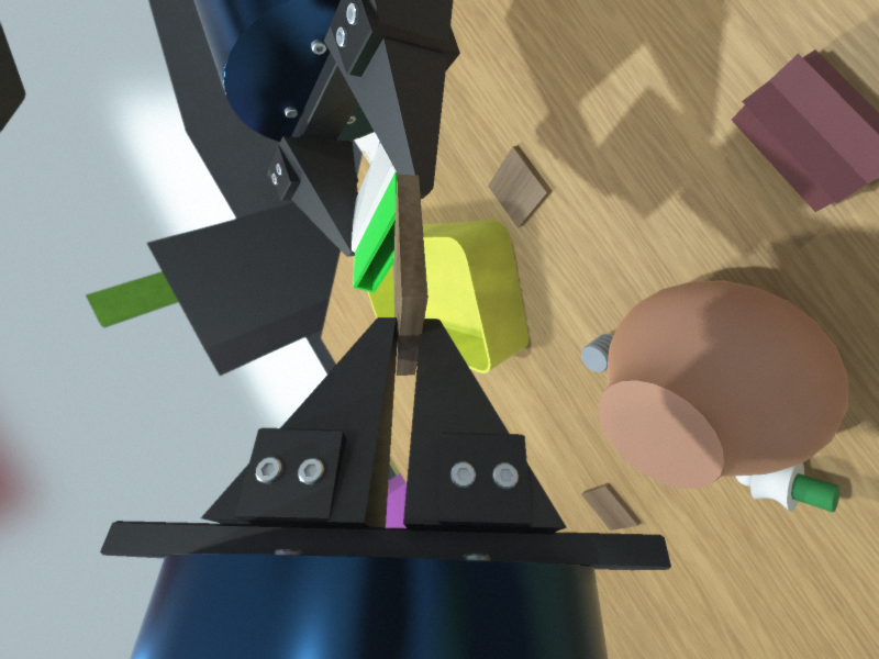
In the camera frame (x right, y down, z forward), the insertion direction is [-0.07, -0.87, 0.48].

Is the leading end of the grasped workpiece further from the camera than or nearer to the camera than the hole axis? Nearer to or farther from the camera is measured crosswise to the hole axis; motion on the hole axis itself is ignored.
Nearer
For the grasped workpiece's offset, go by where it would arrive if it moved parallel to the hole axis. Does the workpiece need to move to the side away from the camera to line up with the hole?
Yes
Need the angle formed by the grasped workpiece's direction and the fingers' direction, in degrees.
6
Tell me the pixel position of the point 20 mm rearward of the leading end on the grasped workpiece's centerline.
[406, 275]
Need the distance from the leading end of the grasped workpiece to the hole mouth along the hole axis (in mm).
0.9
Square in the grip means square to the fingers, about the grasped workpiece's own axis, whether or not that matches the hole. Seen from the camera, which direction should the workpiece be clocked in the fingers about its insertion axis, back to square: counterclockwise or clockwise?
counterclockwise
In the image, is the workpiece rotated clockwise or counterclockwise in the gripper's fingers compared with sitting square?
clockwise
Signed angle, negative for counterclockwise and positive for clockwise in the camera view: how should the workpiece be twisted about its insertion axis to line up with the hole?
21°
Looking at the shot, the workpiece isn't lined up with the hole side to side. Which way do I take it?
Left
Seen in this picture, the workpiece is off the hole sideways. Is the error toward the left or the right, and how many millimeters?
Toward the right, 7.3 mm
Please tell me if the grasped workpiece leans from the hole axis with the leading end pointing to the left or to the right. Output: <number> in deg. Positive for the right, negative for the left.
-1
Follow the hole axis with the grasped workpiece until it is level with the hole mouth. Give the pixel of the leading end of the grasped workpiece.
[404, 226]
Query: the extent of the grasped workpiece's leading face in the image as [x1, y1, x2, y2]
[393, 173, 418, 270]
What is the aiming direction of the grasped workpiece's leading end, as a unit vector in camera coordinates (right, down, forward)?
[-0.08, -0.86, 0.51]
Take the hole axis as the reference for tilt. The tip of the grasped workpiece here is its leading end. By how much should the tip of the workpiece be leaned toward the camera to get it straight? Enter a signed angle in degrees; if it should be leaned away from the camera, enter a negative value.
2°
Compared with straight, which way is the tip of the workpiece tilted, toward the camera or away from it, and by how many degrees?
Away from the camera, 2°
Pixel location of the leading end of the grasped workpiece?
[404, 228]
